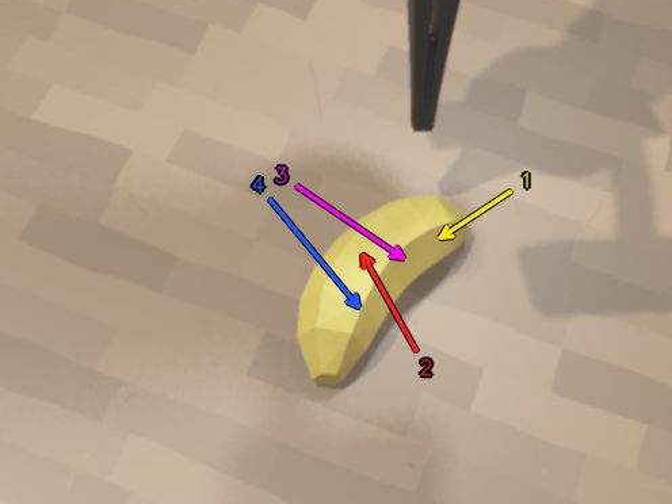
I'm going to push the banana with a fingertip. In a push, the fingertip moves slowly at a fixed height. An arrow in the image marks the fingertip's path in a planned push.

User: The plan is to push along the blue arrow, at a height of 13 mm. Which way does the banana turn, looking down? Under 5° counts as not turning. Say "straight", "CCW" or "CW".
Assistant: CCW
